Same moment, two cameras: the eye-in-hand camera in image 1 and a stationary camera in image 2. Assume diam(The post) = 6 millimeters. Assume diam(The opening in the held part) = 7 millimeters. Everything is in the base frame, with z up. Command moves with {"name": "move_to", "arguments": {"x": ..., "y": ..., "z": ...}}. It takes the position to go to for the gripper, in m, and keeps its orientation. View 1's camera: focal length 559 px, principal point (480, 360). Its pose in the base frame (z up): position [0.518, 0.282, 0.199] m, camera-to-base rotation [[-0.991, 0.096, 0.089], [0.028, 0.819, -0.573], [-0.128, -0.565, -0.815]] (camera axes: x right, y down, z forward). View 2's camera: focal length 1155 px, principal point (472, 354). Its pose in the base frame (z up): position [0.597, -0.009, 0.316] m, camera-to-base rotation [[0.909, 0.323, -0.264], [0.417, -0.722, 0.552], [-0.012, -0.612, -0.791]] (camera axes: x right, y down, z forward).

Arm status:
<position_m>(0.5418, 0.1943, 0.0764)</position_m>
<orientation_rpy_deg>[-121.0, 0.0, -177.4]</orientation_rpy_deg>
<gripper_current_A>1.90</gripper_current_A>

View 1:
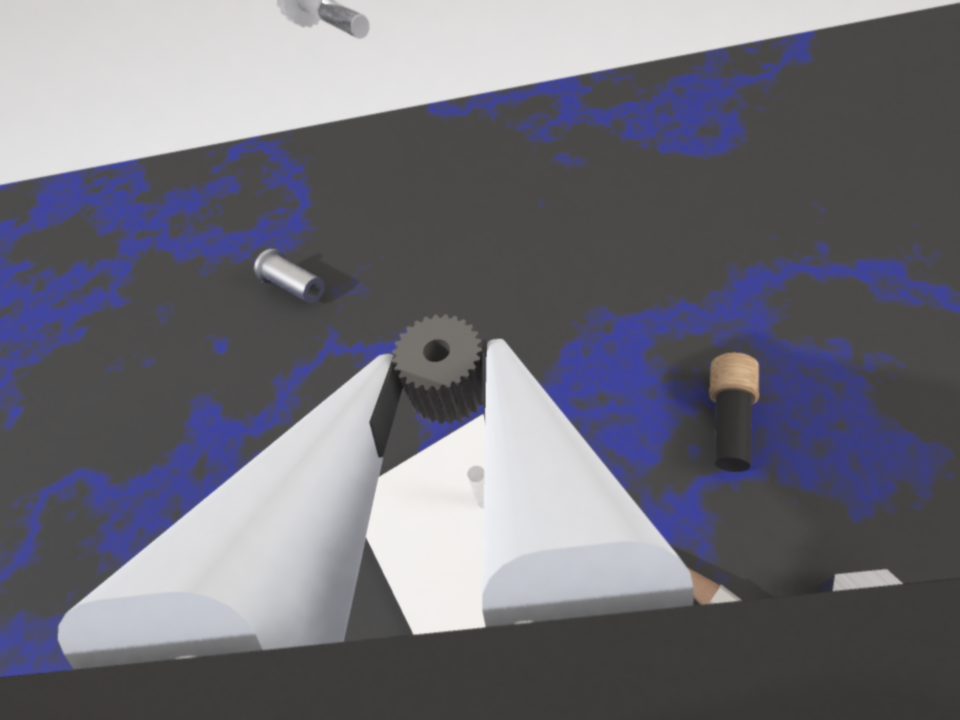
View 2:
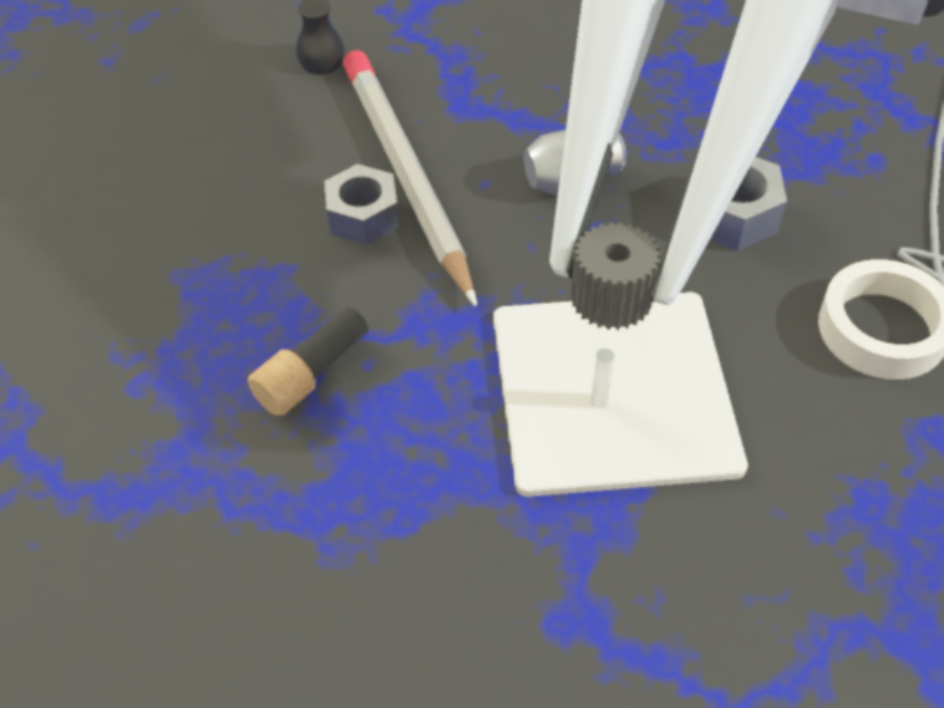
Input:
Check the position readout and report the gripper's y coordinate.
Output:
0.1943

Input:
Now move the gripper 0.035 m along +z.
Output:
{"name": "move_to", "arguments": {"x": 0.5418, "y": 0.1943, "z": 0.1114}}
